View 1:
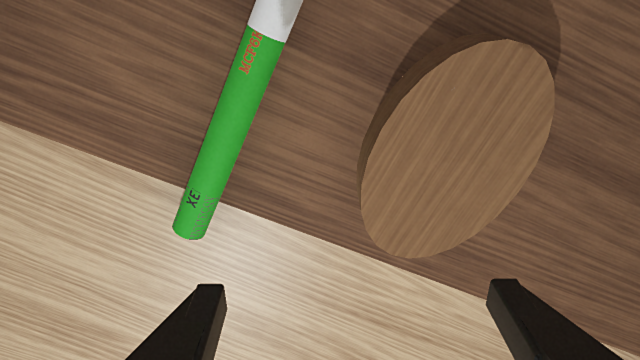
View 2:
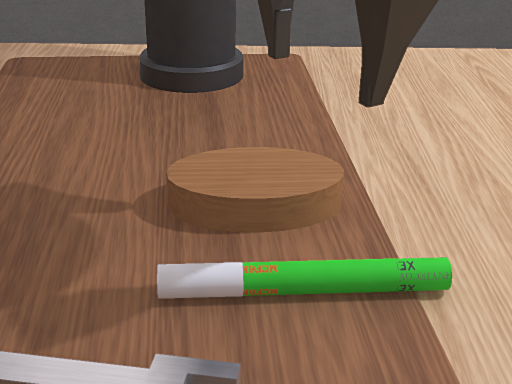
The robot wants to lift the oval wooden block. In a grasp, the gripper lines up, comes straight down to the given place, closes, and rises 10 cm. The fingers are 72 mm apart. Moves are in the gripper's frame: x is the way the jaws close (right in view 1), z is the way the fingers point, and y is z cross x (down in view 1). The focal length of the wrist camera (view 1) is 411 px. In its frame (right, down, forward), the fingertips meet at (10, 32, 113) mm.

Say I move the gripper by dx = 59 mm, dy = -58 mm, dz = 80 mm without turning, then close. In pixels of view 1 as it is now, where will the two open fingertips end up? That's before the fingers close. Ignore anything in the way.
(399, 38) and (583, 35)

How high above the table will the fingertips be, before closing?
10 mm

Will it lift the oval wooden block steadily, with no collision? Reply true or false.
false

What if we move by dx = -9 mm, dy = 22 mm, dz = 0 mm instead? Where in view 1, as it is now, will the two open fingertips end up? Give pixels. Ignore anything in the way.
(205, 355) and (446, 351)

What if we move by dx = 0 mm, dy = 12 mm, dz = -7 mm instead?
(225, 349) and (490, 344)
